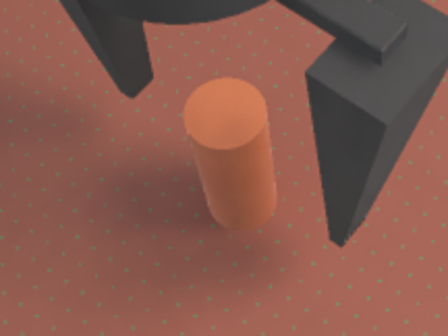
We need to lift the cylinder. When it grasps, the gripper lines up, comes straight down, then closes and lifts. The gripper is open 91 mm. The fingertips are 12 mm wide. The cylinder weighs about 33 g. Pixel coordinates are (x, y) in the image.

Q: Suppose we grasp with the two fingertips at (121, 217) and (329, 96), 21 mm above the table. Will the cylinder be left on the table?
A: No
